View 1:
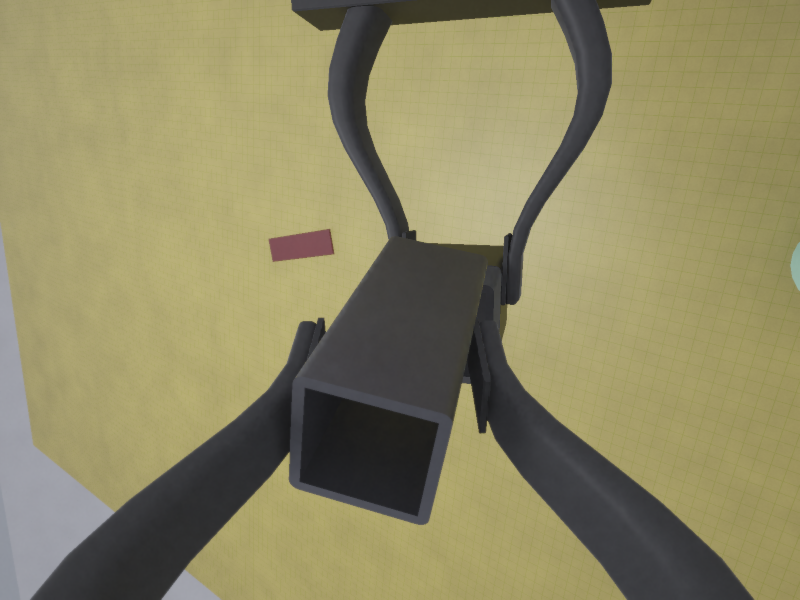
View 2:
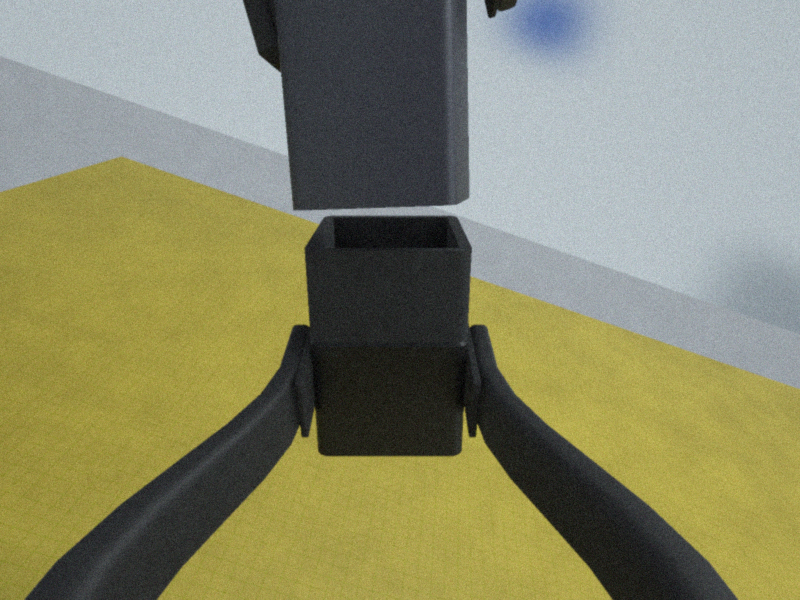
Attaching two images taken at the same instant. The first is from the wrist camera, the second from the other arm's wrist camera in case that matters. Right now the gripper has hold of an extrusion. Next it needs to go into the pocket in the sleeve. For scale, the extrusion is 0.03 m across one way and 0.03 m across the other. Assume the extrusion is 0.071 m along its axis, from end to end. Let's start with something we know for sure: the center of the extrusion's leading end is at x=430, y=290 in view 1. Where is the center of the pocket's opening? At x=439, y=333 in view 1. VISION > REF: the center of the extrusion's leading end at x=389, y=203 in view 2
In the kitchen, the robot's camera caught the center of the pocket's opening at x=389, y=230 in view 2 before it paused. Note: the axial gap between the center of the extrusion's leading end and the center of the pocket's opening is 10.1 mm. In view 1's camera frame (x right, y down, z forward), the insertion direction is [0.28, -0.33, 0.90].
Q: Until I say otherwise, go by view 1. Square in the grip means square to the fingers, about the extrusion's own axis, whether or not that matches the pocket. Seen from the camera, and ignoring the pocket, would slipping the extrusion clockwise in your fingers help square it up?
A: No
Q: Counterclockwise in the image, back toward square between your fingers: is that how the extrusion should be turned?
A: Yes
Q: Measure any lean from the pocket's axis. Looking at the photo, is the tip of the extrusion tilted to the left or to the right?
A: To the left.
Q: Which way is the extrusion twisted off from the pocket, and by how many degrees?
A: Clockwise, 11.8°
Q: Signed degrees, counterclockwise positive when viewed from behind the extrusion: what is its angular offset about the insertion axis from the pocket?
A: -11.8
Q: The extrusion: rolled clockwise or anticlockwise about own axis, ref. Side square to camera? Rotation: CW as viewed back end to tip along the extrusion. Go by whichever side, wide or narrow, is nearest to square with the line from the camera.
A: Anticlockwise
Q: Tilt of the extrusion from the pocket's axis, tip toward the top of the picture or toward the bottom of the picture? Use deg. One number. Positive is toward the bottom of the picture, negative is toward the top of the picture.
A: -7.9
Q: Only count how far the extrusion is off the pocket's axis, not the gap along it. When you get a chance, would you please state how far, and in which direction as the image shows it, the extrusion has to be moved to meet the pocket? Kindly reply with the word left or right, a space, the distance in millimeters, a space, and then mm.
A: right 1 mm
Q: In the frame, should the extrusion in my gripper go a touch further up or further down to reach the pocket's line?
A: down
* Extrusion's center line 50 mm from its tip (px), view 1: x=390, y=389
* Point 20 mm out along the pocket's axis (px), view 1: x=424, y=359
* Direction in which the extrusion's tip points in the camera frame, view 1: [0.23, -0.46, 0.86]
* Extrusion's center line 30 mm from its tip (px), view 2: x=381, y=41
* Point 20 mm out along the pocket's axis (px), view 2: x=388, y=144
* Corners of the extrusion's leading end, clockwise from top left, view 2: x=289, y=211, x=341, y=202, x=470, y=197, x=456, y=205
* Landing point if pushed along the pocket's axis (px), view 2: x=389, y=252
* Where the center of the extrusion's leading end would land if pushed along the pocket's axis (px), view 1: x=437, y=280
